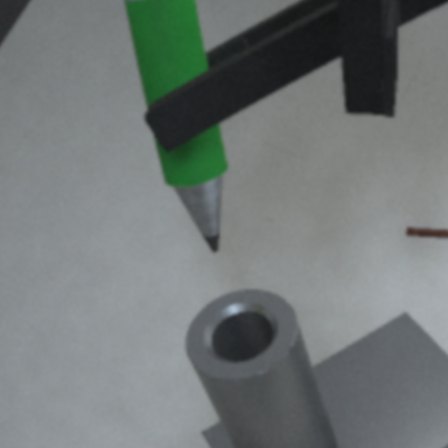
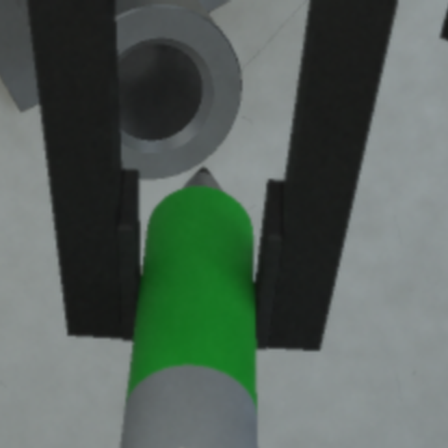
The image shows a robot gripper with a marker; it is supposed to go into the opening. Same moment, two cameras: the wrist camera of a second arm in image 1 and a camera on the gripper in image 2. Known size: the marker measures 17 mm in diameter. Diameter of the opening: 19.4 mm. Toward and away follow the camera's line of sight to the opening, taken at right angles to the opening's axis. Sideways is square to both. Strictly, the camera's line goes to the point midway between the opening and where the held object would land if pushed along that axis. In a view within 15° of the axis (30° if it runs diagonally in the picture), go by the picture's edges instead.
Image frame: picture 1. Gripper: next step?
Swing the marker's rear end 5 deg left and 17 deg closer to the camera, pivoting on its leading end. Shift the marker 1.5 mm left. Then guide it straight in.

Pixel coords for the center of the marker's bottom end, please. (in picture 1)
(215, 251)

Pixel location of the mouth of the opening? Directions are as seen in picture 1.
(240, 332)

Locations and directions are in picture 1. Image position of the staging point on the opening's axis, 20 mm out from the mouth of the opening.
(223, 287)

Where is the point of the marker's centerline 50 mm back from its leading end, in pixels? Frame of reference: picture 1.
(174, 71)

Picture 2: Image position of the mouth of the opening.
(157, 97)

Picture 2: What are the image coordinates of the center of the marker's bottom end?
(203, 171)

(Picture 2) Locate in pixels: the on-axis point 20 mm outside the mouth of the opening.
(185, 143)

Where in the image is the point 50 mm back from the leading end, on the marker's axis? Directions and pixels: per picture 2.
(195, 331)

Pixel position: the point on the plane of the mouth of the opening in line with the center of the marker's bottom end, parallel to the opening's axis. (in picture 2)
(155, 90)

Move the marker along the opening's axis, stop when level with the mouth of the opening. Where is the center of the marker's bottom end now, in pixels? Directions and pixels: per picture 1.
(245, 330)
